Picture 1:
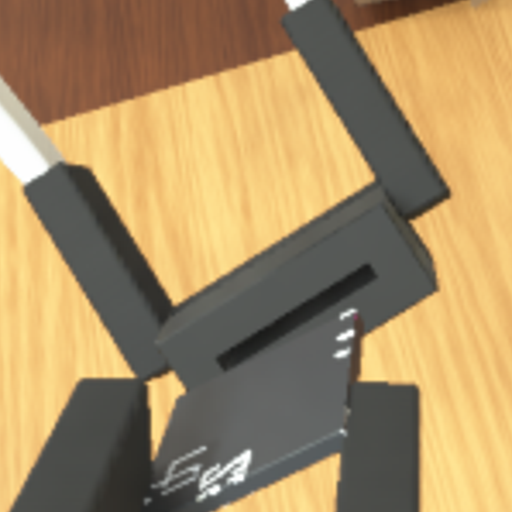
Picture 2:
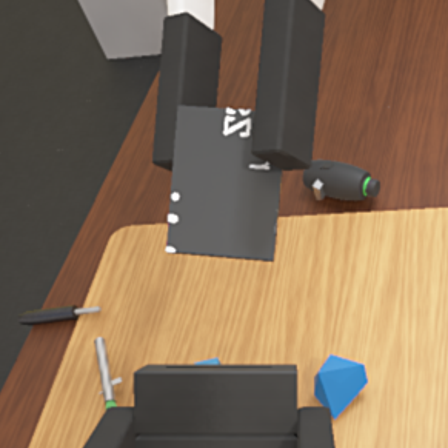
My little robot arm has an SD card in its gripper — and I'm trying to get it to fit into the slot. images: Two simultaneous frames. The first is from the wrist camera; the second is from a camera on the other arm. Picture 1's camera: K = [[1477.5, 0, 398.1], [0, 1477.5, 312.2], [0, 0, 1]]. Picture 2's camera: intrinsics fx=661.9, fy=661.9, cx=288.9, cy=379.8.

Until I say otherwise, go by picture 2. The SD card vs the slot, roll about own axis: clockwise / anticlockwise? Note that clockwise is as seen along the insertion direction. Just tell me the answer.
Clockwise
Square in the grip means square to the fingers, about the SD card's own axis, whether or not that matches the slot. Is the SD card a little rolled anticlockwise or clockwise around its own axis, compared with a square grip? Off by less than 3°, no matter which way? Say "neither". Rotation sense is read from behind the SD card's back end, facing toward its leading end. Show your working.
Across its leading end, its midline runs from x=166, y=252 to x=273, y=261
Square in the fingers, that would run from x=179, y=256 to x=264, y=257
So it's rolled about 29° anticlockwise
Answer: Anticlockwise
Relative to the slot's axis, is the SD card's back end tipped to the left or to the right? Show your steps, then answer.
Leading end at x=220, y=257
30 mm back along its center line: x=232, y=119
If it were straight, that would be at x=217, y=115
The difference has a component of 14.2 px to the right
At about 4.63 px/mm, that's 14.2 / 4.63 = 3.1 mm
Its back end leans asin(3.1 / 30) = 6° that way, so its leading end points to the left
Answer: Right
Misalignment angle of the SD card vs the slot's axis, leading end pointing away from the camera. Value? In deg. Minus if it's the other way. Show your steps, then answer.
If it were straight, the SD card would be seen about 92° from end-on
It's seen about 97° from end-on
Its back end leans 97 - 92 = 5° further from the camera, so its leading end points nearer to the camera
Answer: -5
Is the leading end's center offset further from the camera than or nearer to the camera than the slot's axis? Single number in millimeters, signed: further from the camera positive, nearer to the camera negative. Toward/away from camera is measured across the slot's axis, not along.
-2.0
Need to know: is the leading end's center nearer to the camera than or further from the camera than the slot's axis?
Nearer
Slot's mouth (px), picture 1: x=296, y=318
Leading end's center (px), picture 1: x=269, y=360
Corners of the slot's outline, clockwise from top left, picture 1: x=214, y=358, x=368, y=262, x=378, y=277, x=224, y=372
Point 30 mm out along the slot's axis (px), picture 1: x=282, y=382
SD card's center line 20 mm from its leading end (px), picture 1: x=252, y=435
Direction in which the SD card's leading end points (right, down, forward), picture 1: [0.01, -0.36, 0.93]
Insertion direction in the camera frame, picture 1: [-0.02, -0.24, 0.97]
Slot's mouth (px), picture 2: x=218, y=367
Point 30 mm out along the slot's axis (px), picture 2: x=216, y=233
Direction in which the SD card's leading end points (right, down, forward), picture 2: [-0.09, 0.99, 0.05]
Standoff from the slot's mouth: 24.8 mm
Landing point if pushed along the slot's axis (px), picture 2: x=221, y=368
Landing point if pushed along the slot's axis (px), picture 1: x=282, y=309
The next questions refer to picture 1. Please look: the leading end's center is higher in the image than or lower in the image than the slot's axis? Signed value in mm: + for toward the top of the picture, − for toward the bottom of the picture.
1.1
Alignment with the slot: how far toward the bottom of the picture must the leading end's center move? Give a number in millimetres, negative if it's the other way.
1.1
